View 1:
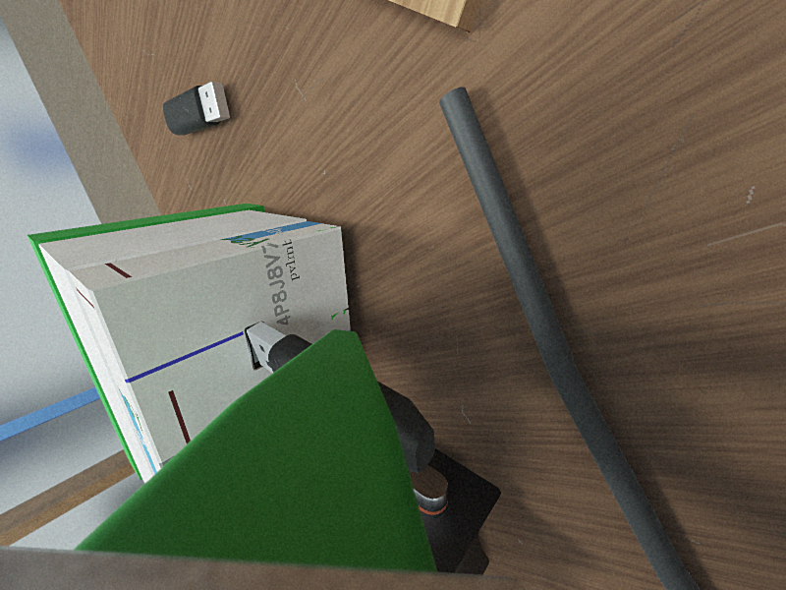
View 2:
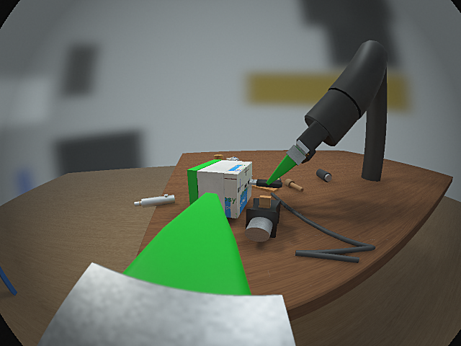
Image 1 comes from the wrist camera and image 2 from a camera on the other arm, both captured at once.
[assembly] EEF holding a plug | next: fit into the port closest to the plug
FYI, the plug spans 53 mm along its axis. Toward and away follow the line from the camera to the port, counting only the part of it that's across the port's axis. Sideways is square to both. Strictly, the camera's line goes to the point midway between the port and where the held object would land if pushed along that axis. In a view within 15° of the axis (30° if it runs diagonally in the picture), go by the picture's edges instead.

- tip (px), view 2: [249, 181]
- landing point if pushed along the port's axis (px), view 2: [248, 181]
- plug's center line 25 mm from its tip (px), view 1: [322, 383]
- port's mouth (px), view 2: [248, 182]
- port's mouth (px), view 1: [258, 345]
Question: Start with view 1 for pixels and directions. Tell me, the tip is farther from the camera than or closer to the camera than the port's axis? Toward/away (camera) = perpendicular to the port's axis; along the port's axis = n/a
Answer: closer
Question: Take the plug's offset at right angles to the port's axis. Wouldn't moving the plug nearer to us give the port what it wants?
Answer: No
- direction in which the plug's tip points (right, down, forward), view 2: [-0.94, -0.08, 0.33]
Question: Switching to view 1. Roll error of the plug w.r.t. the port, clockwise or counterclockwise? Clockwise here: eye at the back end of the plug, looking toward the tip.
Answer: counterclockwise
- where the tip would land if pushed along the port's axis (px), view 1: [257, 341]
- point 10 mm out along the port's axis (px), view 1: [279, 358]
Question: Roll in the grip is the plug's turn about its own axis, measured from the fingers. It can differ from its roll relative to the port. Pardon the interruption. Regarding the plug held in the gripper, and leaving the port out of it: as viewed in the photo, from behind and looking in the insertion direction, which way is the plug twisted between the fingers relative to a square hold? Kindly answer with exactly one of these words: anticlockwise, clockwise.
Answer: anticlockwise
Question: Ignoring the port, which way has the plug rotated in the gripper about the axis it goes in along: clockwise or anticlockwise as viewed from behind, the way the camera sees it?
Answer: anticlockwise
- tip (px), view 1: [260, 343]
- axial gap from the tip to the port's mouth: 1.7 mm
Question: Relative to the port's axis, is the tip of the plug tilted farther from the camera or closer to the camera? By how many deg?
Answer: 2.5 degrees closer
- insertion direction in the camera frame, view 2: [-0.96, -0.06, 0.28]
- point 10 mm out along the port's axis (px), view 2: [254, 182]
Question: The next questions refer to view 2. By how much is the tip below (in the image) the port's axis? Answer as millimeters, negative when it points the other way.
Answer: -0.4
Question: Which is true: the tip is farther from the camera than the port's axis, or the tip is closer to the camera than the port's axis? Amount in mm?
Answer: 1.4 mm farther
